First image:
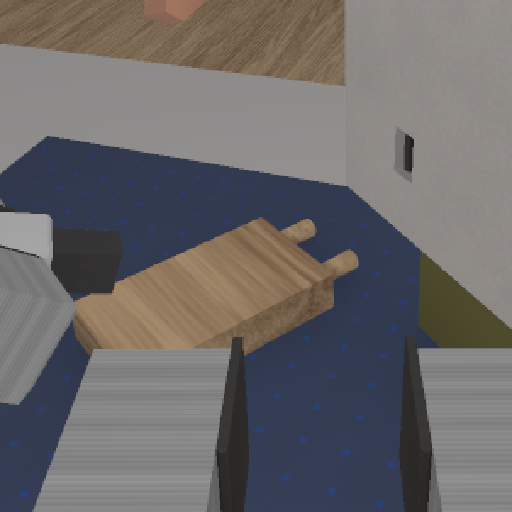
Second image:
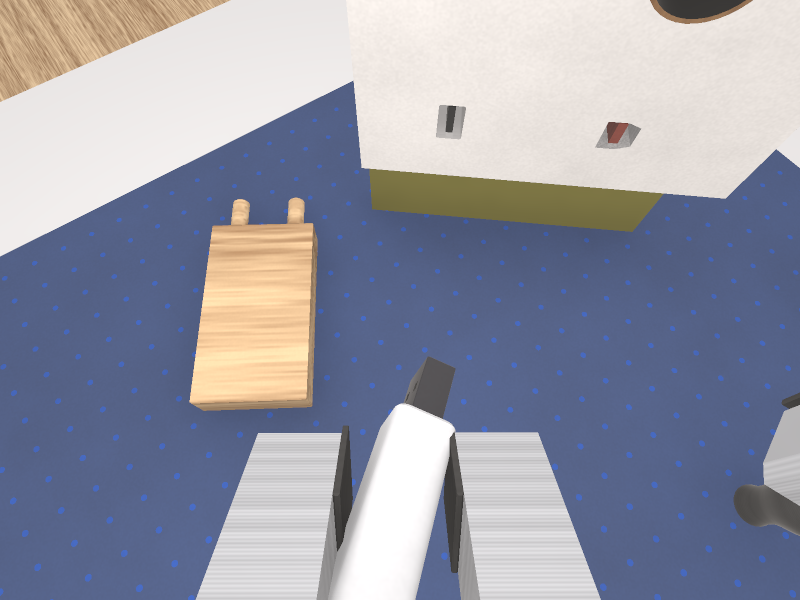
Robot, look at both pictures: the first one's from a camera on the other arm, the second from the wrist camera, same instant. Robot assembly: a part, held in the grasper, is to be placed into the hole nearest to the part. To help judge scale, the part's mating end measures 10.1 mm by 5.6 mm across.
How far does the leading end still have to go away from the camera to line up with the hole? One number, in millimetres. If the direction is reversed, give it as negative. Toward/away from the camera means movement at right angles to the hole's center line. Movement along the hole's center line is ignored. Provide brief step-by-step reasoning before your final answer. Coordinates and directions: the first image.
The first image: leading end at x=116, y=262, hole at x=403, y=154
The second image: leading end at x=432, y=374, hole at x=450, y=122
Let g be the gap along the axis, d the offset away from the first image's camera, and s the offset downward in the first image
s ≈ 1.6 mm
In the first image it looks 51.7 mm out along the axis: 0.86 g + 0.51 d = 51.7
In the second image it looks 0.0 mm across the axis (right is positive): -0.83 d + 0.56 s = 0.0
Solving: g = 59.5 mm, d = 1.1 mm
Answer: -1.1

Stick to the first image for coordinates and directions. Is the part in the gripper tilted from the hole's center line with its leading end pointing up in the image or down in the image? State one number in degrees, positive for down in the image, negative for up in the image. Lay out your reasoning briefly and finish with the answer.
Leading end at x=116, y=262
10 mm back along its center line: x=55, y=260
If it were straight, that would be at x=57, y=283
The difference has a component of 22.0 px up in the image
At about 6.11 px/mm, that's 22.0 / 6.11 = 3.6 mm
Its back end leans asin(3.6 / 10) = 21° that way, so its leading end points down in the image
Answer: 21

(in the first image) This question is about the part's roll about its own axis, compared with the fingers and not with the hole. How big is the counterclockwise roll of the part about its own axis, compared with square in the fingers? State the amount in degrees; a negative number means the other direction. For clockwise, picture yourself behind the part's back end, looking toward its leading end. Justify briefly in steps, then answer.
Across its leading end, its midline runs from x=115, y=250 to x=117, y=275
Square in the fingers, that would run from x=114, y=254 to x=118, y=271
So it's rolled about 18° clockwise
Answer: -18

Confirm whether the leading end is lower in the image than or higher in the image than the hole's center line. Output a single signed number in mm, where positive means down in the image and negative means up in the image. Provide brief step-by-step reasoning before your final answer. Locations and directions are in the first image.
Leading end at x=116, y=262, hole at x=403, y=154
Gap along the axis ≈ 59.5 mm
Pushed straight in, it lands at x=403, y=163
Its miss has a component of 8.1 px down in the image
Scale that way ≈ 5.0 px/mm
Offset = 8.1 / 5.0 = 1.6 mm
Answer: 1.6

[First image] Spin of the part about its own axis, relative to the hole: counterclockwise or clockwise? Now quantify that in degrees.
Clockwise, 14°

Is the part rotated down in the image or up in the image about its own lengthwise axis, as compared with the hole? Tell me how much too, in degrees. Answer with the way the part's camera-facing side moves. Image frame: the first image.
Down, 14°
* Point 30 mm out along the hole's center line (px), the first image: x=270, y=200
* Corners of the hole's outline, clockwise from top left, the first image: x=395, y=125, x=413, y=138, x=411, y=183, x=394, y=170
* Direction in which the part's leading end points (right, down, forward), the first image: [0.91, 0.10, 0.41]
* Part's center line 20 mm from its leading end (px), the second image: x=403, y=473
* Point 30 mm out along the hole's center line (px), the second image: x=442, y=233
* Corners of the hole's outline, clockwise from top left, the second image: x=439, y=104, x=466, y=106, x=460, y=139, x=435, y=137
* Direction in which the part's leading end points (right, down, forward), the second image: [0.28, -0.71, 0.65]
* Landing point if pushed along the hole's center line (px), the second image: x=450, y=128

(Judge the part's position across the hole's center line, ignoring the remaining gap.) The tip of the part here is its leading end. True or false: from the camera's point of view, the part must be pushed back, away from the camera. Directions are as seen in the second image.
False

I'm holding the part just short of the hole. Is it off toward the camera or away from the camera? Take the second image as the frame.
It's off away from the camera.
